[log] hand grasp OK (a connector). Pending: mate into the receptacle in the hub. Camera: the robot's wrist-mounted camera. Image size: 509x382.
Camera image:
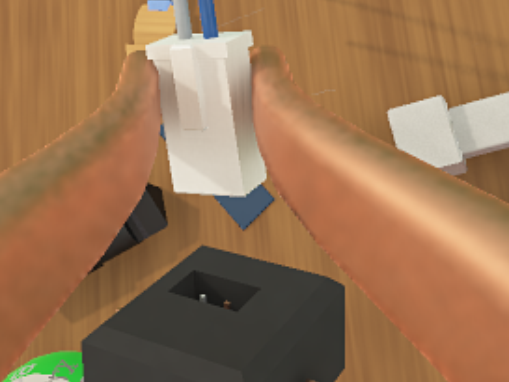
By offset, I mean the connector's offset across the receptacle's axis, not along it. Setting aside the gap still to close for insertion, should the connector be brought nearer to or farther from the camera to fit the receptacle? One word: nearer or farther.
farther
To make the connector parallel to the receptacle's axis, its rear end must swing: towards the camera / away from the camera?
Towards
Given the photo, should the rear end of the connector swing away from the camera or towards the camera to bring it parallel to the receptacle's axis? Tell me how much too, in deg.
Towards, 4°
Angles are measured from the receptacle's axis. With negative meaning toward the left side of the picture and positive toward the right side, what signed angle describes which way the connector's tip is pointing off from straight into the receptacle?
+6°
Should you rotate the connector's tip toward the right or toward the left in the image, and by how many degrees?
Toward the left, 6°
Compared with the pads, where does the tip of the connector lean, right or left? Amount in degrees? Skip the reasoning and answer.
Right, 6°
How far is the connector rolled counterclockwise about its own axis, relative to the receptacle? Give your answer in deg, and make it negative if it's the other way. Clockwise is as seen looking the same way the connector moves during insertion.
1
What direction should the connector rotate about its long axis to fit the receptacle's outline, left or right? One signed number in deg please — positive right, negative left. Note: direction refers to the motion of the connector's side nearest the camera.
-1
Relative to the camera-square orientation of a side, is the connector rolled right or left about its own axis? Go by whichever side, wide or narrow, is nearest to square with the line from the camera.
Left
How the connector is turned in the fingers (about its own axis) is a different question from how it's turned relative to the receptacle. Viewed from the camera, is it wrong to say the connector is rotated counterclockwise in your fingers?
Yes
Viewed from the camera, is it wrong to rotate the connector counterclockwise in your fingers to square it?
No
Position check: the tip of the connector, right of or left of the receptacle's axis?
Right
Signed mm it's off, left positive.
-1 mm
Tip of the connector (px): (220, 186)
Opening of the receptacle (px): (214, 289)
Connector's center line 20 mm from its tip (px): (199, 49)
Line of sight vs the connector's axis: 71°
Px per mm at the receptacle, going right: 6.7
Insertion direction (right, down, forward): [0.03, 0.98, 0.21]
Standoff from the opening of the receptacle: 17 mm
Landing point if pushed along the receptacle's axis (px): (224, 298)
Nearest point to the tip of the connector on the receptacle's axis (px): (210, 180)
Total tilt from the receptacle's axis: 7°
